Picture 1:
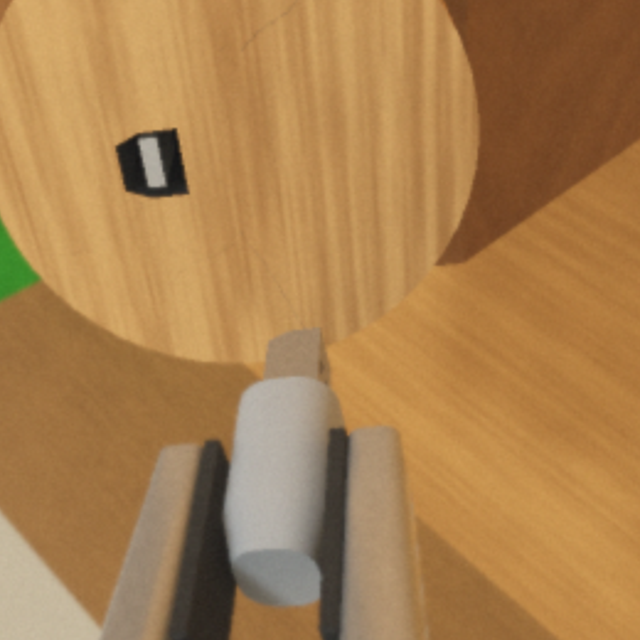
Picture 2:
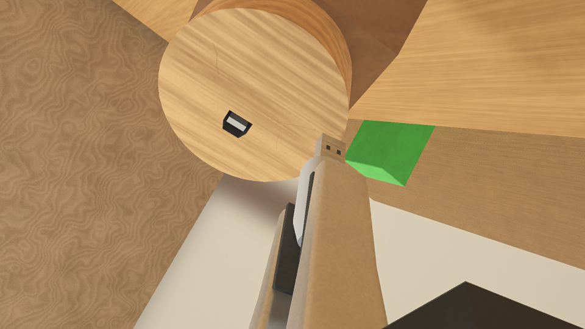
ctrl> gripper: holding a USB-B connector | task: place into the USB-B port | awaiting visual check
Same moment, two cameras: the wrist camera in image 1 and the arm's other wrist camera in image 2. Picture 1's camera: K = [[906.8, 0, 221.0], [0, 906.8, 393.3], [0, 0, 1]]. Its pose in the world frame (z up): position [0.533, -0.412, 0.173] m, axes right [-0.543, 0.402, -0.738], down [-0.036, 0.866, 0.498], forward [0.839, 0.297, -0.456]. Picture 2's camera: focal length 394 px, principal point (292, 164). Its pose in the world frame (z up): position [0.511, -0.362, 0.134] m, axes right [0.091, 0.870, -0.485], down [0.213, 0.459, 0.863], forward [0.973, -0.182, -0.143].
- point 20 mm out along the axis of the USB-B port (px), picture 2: (216, 162)
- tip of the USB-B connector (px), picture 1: (299, 351)
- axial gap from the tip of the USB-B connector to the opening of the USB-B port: 4.7 mm
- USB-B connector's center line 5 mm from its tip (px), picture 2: (327, 156)
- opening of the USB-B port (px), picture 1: (151, 165)
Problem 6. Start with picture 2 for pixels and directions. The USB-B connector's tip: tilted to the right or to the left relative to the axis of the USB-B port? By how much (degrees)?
left, 4 degrees
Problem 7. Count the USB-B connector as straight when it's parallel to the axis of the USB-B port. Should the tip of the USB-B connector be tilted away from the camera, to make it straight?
Yes
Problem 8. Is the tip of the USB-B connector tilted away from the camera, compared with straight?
No
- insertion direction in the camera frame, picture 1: [0.06, -0.62, 0.78]
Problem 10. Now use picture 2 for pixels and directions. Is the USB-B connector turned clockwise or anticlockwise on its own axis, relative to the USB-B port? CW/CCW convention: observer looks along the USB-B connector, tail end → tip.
anticlockwise
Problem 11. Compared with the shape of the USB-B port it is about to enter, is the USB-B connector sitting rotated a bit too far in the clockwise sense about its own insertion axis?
No
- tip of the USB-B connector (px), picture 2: (328, 145)
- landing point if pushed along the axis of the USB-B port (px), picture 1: (299, 331)
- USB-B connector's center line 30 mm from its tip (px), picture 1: (282, 530)
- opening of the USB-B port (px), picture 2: (235, 125)
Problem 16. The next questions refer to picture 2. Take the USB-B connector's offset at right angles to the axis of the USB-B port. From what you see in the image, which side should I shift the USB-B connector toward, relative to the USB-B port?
The left
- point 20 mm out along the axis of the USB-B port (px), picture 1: (128, 246)
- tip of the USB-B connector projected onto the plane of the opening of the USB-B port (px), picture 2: (329, 136)
